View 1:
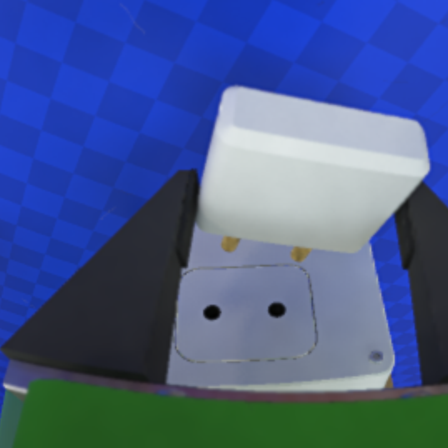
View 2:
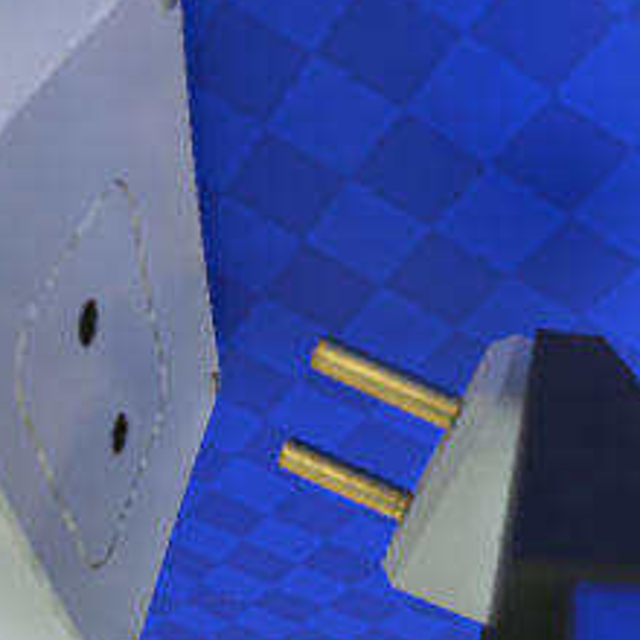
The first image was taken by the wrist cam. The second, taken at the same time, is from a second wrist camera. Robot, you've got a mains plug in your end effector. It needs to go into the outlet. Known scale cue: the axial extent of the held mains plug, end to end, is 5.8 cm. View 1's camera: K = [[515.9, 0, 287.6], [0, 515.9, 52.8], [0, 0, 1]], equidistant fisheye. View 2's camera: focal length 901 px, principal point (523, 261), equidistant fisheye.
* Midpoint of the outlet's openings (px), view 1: (244, 311)
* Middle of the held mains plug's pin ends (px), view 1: (263, 250)
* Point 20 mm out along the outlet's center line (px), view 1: (238, 277)
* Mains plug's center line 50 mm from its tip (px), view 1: (319, 149)
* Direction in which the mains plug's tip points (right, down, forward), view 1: [-0.25, 0.69, 0.68]
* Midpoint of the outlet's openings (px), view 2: (104, 382)
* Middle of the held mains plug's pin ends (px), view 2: (298, 402)
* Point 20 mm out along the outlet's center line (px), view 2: (267, 407)
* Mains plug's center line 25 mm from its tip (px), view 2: (483, 485)
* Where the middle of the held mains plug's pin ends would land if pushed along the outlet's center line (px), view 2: (133, 378)
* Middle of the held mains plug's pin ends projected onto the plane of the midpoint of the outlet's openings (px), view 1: (266, 289)

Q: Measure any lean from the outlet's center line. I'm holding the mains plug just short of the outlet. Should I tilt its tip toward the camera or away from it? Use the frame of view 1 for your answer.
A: Toward the camera.

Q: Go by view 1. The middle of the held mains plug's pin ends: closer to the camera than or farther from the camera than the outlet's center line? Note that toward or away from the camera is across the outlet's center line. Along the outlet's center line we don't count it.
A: Farther

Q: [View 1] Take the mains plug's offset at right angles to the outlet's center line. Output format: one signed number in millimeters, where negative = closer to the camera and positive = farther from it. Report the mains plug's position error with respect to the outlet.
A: 7

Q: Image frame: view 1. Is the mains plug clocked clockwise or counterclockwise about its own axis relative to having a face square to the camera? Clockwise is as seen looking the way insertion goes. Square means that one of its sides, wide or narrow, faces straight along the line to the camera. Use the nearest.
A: Counterclockwise

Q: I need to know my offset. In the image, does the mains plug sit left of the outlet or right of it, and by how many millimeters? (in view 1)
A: Right of it, 7 mm

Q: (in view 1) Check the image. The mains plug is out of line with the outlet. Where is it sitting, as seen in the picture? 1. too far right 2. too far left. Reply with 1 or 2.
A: 1

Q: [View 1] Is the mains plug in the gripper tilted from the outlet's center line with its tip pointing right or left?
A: Left

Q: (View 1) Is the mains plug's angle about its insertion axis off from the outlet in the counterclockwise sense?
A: No.

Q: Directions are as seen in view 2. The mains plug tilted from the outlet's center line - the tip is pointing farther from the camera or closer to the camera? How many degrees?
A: Closer, 4 degrees

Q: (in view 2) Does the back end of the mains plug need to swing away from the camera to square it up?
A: No
